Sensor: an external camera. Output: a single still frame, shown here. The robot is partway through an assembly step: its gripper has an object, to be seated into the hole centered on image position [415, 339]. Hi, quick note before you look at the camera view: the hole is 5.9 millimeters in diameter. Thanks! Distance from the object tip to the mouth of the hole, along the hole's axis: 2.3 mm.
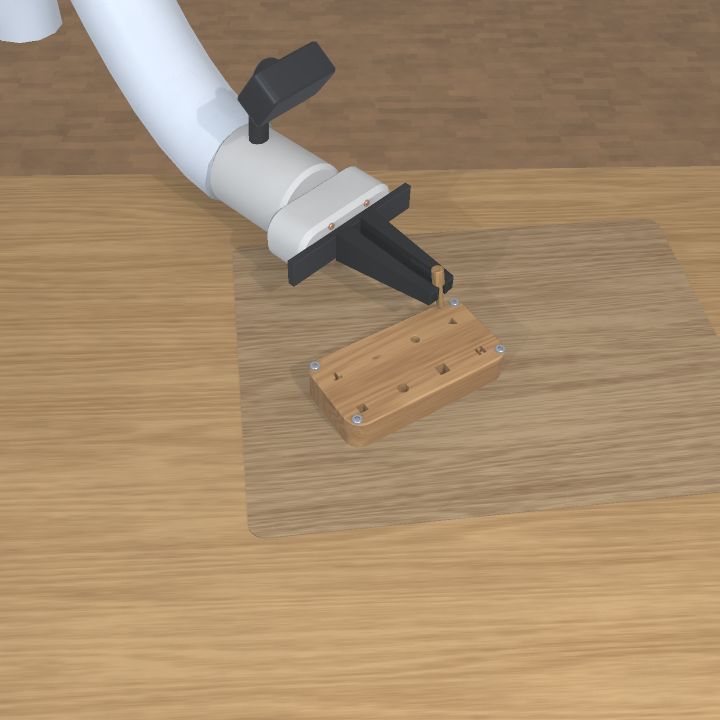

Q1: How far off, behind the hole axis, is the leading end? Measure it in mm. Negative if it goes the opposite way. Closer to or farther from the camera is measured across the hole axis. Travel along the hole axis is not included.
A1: +27.6
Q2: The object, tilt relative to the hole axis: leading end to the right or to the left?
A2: right
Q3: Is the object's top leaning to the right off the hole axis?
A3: no
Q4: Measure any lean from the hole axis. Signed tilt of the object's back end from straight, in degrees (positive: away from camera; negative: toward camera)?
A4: +5°
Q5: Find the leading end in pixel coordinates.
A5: (440, 308)
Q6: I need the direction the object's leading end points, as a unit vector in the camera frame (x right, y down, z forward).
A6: [0.12, 0.73, 0.67]
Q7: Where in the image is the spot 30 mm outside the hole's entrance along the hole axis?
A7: (418, 305)
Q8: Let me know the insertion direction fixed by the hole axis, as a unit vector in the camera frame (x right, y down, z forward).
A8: [-0.03, 0.66, 0.75]
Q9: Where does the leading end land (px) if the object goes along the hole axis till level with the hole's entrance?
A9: (440, 310)
